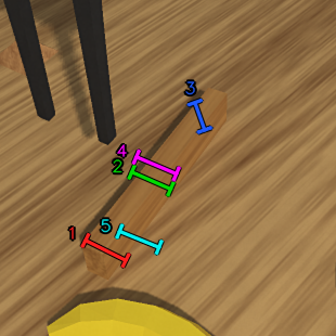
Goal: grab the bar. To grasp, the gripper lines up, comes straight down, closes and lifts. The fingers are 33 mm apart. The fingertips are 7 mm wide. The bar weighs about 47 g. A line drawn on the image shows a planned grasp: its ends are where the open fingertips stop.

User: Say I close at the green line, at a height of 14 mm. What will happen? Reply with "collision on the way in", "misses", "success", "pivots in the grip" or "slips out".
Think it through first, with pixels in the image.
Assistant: Open fingertips: (131, 172) and (170, 189)
Way in: clear.
The fingers overlap it by 14 mm from their tips.
Width at the pads: 15 mm
Once gripped, the pads press on it head-on.
Weight: about 47 g
Center of mass: (162, 175), 9 mm horizontally from the middle of where it's gripped
The pads can hold that.
Answer: success
